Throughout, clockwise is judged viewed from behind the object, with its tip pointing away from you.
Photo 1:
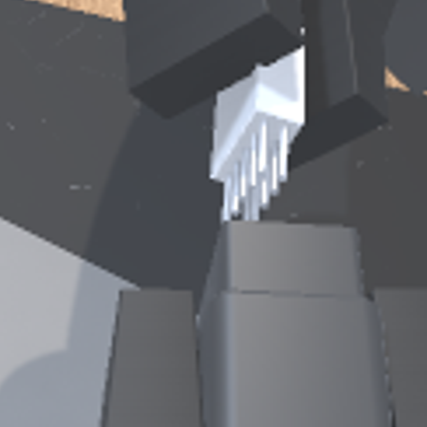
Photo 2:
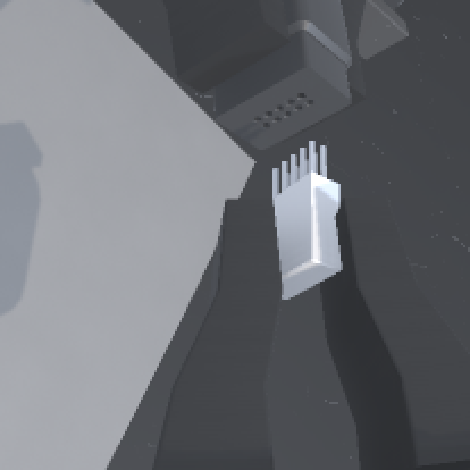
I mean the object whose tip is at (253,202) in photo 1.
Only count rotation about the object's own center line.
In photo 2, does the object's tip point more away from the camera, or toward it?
away
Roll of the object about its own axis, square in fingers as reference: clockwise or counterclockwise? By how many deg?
clockwise, 29°
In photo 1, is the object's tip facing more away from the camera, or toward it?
toward
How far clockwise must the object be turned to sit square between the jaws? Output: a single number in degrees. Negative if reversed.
-29
